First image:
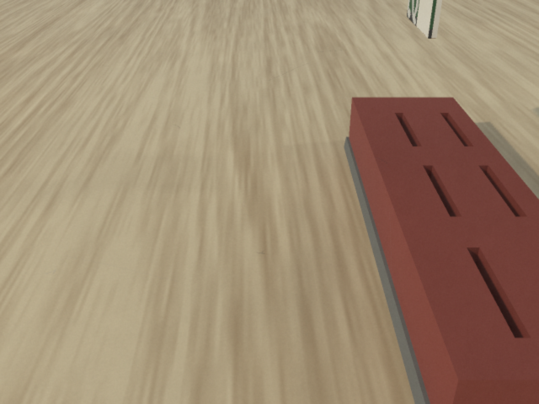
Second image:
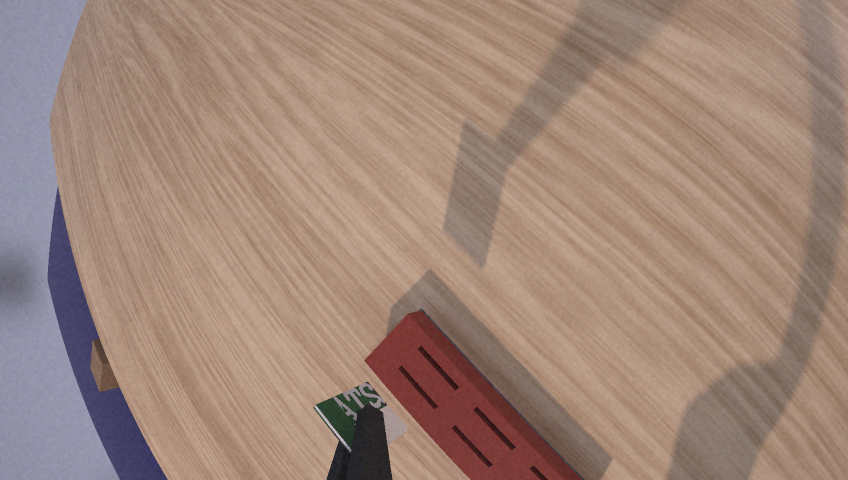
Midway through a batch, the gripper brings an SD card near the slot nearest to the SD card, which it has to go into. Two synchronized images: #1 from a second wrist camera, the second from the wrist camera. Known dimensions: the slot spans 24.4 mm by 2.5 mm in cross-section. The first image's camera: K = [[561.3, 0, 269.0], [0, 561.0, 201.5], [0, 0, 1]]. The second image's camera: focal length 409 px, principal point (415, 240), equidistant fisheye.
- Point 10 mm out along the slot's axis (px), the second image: (407, 393)
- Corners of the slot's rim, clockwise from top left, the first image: (394, 112), (402, 112), (422, 146), (412, 146)
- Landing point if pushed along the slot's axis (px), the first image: (407, 128)
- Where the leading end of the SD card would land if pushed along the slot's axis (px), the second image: (417, 387)
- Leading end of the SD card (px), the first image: (420, 27)
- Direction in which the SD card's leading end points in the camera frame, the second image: [0.42, 0.05, 0.90]
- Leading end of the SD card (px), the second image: (386, 406)
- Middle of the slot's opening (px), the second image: (417, 387)
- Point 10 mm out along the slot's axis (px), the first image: (411, 94)
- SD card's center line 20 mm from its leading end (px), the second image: (357, 423)
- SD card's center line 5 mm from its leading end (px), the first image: (423, 7)
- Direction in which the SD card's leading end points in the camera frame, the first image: [0.00, 0.87, 0.50]
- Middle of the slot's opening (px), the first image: (407, 128)
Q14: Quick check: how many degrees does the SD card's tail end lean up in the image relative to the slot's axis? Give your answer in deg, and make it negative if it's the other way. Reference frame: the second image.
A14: 0
